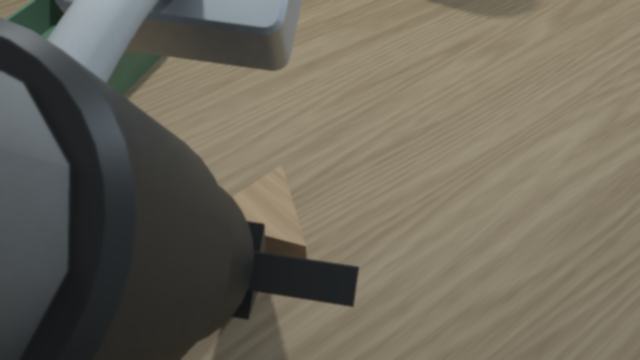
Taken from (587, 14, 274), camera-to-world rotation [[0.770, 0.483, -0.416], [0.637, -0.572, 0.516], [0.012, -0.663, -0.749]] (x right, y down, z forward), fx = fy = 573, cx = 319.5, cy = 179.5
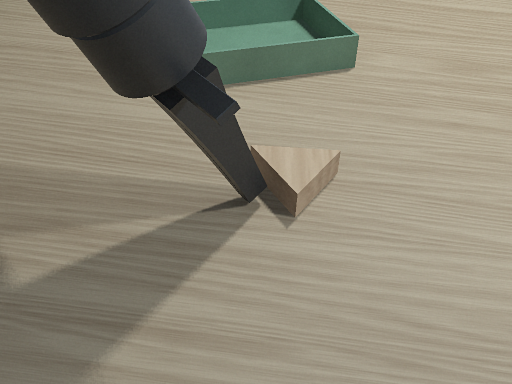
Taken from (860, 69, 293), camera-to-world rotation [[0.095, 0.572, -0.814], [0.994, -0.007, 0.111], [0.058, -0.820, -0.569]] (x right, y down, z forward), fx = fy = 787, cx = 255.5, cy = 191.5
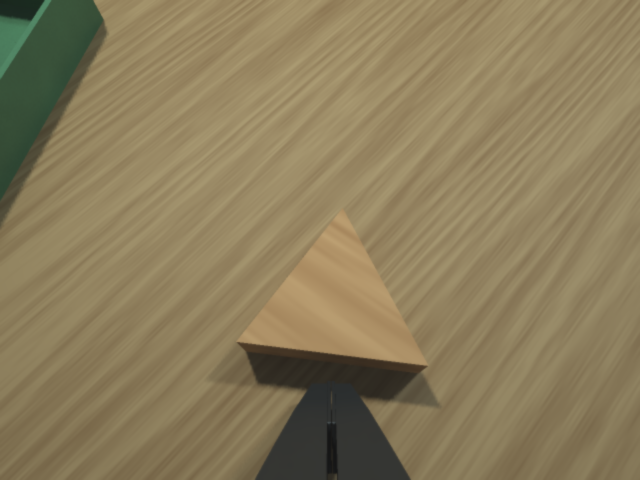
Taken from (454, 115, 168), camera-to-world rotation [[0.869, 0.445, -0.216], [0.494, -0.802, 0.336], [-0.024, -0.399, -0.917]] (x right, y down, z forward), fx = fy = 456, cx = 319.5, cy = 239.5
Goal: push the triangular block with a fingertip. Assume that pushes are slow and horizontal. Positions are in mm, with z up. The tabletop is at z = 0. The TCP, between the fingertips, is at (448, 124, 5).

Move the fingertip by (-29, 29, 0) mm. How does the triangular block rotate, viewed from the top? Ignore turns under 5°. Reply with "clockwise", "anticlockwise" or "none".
clockwise

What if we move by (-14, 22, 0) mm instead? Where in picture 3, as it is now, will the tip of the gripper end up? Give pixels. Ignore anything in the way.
(326, 325)

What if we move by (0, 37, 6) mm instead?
(381, 305)
